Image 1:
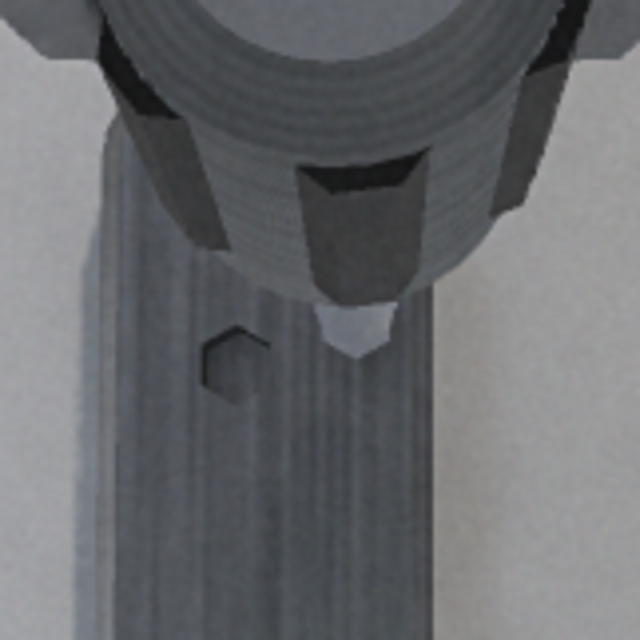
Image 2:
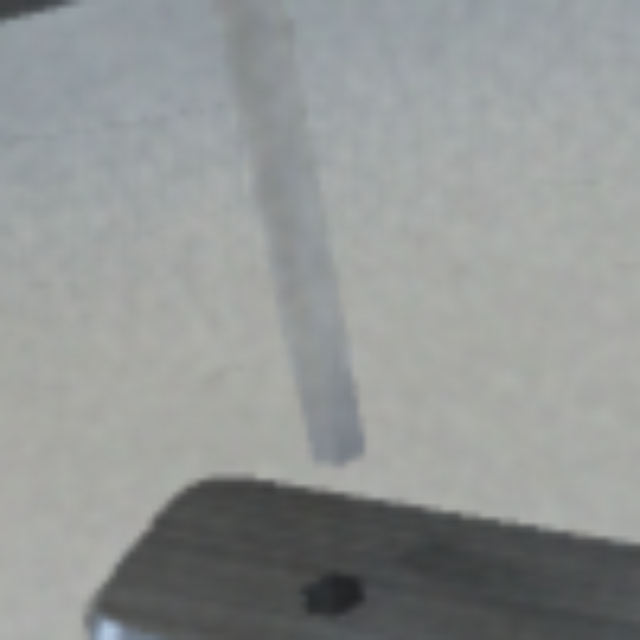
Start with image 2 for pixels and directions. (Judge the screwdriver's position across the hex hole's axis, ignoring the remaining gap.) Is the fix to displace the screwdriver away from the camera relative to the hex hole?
No
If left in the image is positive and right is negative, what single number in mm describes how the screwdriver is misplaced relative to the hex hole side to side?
-3.3 mm
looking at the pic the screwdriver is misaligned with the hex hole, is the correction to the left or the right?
to the left
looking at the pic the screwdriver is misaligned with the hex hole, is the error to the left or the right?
to the right
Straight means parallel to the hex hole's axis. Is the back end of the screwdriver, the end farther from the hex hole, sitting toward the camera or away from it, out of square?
Away from it
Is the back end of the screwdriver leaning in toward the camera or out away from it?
away
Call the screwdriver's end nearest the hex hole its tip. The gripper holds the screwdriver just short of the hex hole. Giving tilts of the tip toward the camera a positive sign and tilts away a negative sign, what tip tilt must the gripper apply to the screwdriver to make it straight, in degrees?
-2°
